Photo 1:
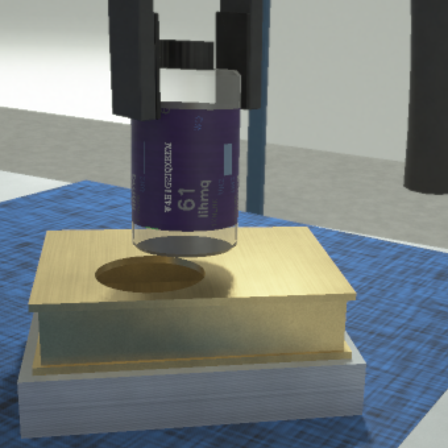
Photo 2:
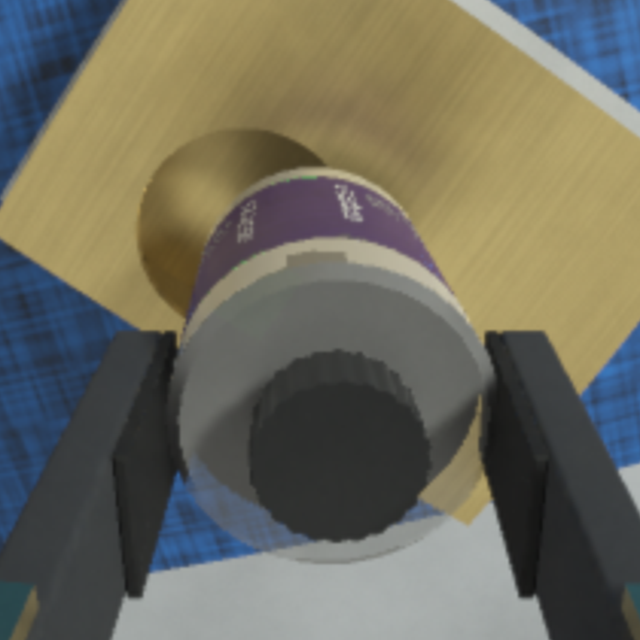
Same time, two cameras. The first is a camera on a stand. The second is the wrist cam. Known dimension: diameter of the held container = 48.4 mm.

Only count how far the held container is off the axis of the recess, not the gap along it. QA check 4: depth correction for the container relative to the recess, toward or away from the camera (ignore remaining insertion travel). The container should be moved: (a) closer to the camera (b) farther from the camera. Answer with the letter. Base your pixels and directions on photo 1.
a

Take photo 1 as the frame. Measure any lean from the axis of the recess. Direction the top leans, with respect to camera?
Away from the camera.

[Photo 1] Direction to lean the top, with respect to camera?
Toward the camera.

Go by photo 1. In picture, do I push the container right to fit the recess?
No
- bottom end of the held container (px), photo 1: [185, 245]
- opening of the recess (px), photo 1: [150, 273]
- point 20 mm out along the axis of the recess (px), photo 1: [150, 231]
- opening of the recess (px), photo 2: [244, 236]
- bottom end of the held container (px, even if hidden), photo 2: [313, 275]
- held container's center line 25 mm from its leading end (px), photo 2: [318, 310]
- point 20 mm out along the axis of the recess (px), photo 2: [236, 264]
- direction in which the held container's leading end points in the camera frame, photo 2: [-0.06, -0.18, 0.98]
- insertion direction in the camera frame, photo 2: [0.00, -0.24, 0.97]
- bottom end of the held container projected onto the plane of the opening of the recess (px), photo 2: [313, 259]
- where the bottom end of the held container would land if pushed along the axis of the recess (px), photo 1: [185, 269]
